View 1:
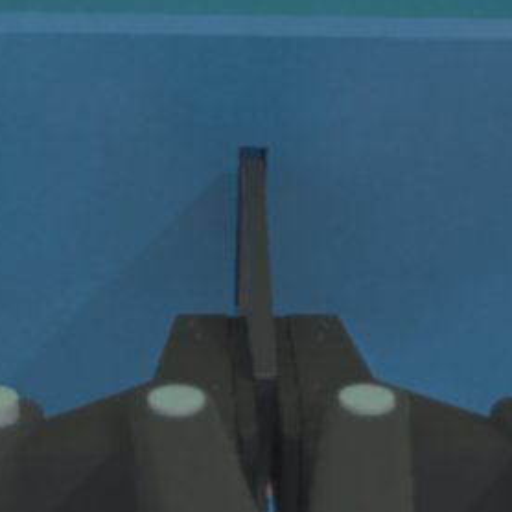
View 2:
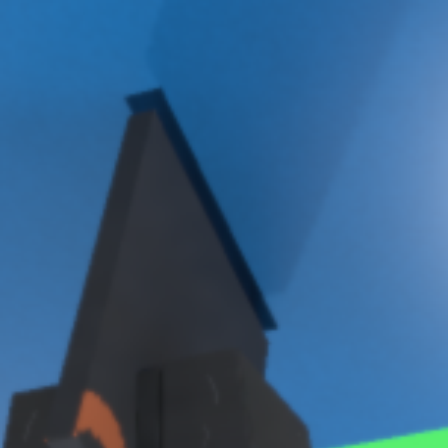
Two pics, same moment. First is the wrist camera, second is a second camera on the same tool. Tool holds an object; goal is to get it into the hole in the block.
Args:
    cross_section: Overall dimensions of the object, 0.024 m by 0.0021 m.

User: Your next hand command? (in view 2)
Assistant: It's lined up and straight, so slide it straight in.
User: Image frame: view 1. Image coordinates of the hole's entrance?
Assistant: (249, 236)
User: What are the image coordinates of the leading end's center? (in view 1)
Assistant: (250, 246)
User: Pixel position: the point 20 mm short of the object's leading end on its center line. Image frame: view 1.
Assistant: (256, 373)
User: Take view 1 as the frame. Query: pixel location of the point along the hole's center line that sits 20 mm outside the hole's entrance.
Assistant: (255, 362)
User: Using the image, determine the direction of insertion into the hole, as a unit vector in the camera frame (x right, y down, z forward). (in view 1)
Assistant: [-0.05, -0.65, 0.76]
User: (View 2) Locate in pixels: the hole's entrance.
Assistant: (204, 216)
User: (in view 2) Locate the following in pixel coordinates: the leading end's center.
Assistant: (201, 231)
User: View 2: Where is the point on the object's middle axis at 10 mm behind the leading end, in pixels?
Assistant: (184, 322)
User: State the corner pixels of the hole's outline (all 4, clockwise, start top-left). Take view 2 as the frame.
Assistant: (123, 96), (161, 87), (279, 328), (243, 336)
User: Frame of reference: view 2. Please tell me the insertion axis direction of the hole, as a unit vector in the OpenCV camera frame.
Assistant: [0.14, -0.48, 0.87]
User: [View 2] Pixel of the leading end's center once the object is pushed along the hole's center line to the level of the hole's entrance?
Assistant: (204, 216)
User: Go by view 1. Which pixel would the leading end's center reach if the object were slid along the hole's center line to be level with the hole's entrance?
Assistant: (249, 236)
